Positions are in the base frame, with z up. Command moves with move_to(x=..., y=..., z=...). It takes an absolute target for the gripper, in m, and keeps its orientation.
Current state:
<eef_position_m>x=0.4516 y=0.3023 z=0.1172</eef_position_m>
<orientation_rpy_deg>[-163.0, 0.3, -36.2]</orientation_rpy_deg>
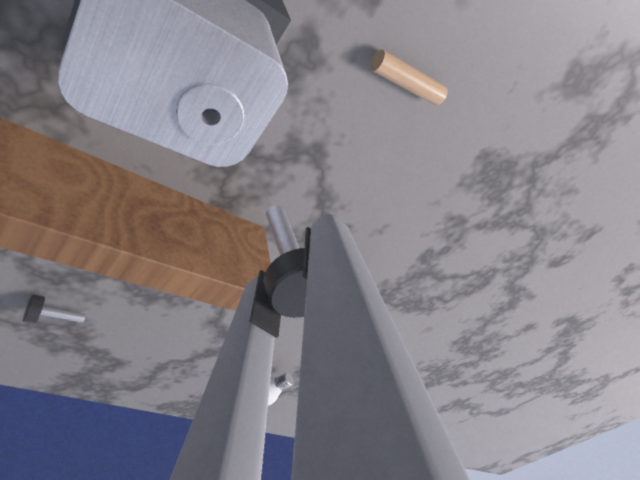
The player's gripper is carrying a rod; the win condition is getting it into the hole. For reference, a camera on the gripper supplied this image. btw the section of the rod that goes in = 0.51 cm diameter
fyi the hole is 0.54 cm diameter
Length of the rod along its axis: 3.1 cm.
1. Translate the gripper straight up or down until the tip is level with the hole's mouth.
move_to(x=0.4516, y=0.3023, z=0.0910)

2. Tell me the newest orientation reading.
[-163.0, 0.3, -36.2]
